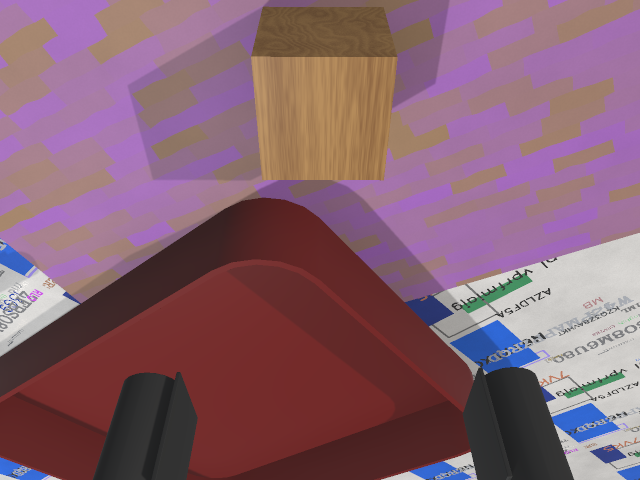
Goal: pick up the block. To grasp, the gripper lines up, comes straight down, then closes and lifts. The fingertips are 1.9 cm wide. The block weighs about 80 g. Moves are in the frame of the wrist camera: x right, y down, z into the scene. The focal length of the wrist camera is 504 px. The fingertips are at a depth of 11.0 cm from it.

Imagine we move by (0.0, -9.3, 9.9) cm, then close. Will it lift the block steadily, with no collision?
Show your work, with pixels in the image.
Open fingertips: (250, 99) and (397, 95)
Their height above the table: 2.7 cm
Way in: clear.
The fingers overlap it by 2.4 cm from their tips.
Width at the pads: 5.0 cm
Once gripped, the pads press on it head-on.
Weight: about 80 g
Center of mass: (323, 93), 0.1 cm horizontally from the middle of where it's gripped
The pads can hold that.
Answer: Yes

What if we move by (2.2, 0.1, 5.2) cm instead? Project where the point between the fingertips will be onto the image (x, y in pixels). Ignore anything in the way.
(395, 346)

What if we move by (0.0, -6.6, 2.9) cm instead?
(327, 124)

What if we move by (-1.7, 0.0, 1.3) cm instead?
(257, 377)

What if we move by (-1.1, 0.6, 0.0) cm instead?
(278, 419)
